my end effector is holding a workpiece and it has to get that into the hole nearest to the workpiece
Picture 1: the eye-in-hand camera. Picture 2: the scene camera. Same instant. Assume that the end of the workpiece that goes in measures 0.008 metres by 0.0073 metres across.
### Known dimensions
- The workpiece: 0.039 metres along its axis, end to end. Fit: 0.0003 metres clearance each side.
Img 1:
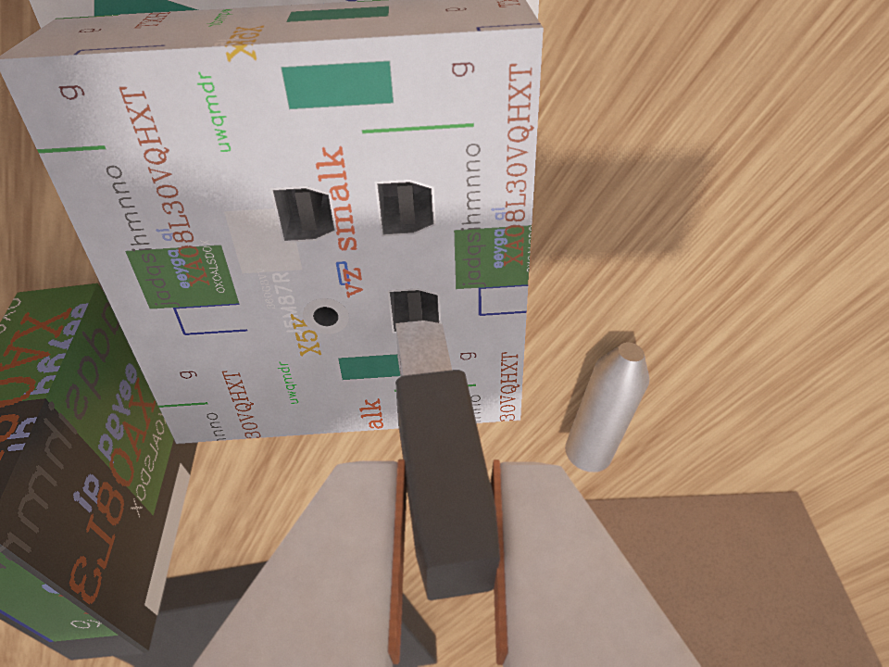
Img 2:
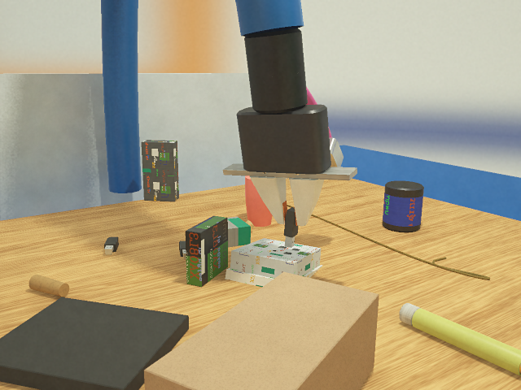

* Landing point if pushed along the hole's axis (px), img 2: (288, 253)
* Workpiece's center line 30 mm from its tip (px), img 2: (292, 218)
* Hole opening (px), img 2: (288, 253)
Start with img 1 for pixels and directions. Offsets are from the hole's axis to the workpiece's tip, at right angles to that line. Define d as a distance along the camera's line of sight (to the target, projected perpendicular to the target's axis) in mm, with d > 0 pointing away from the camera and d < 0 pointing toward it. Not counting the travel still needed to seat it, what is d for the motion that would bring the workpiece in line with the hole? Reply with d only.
0.7
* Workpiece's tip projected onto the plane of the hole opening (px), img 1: (418, 307)
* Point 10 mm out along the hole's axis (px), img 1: (416, 349)
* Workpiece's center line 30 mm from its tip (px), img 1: (449, 509)
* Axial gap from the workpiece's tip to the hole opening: 7.7 mm
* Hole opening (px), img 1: (415, 310)
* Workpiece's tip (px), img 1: (419, 336)
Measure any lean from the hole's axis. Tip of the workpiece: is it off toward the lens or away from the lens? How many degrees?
Toward the lens, 9°
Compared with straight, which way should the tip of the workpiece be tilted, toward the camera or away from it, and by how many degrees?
Away from the camera, 9°
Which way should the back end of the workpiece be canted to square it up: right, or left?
It should be canted left.
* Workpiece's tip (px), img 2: (289, 245)
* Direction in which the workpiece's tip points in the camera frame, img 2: [-0.08, 0.95, 0.32]
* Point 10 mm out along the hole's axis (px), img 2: (288, 243)
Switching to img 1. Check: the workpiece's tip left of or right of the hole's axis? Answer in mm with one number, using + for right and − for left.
0.5
